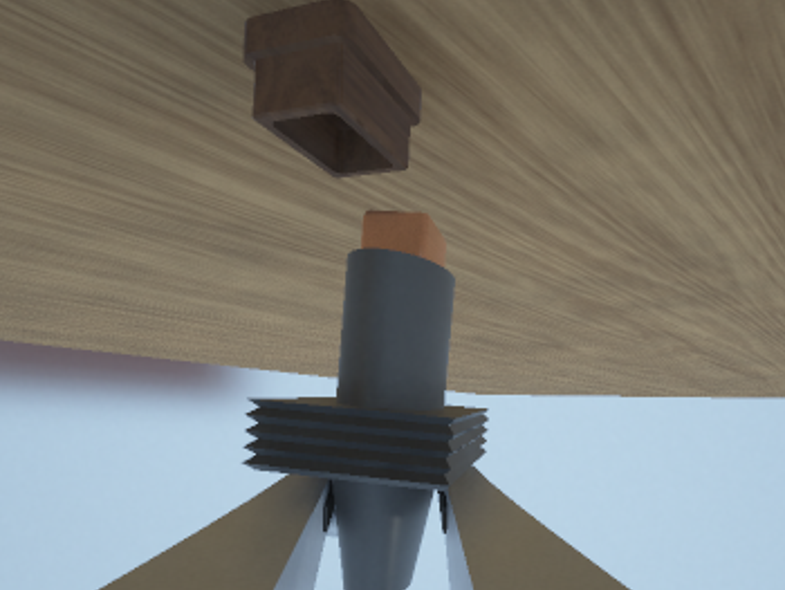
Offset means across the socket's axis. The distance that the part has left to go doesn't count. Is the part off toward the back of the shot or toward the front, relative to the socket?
Toward the back
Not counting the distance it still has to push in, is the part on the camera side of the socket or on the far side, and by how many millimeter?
On the far side, 5.8 mm.
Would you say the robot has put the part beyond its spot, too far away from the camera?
Yes
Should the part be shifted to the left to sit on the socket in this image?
Yes
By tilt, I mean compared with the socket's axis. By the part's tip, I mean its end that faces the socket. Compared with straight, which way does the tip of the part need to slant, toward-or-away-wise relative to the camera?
Away from the camera
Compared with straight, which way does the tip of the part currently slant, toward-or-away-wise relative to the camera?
Toward the camera
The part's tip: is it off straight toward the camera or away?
Toward, by 3.8°.
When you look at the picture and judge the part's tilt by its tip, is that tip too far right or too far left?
The tip is too far right.
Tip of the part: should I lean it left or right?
Left.
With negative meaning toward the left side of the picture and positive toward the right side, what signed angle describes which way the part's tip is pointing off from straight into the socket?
+1.8°
